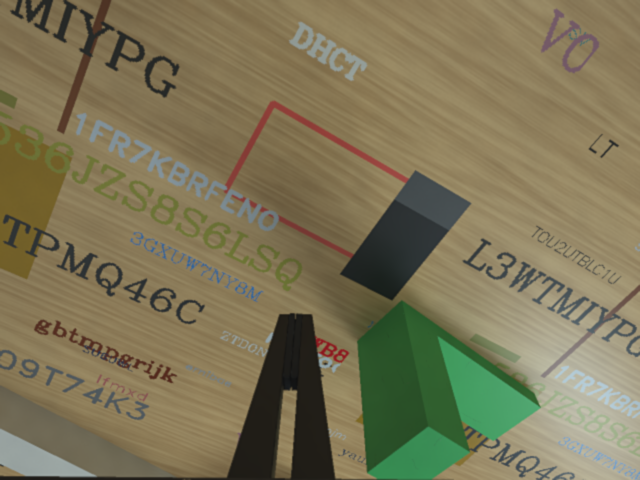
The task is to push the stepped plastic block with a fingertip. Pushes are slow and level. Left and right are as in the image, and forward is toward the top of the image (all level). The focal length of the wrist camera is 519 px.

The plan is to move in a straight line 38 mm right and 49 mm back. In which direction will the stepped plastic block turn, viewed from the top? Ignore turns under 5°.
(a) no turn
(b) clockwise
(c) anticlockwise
c

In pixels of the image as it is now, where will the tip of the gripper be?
[400, 425]
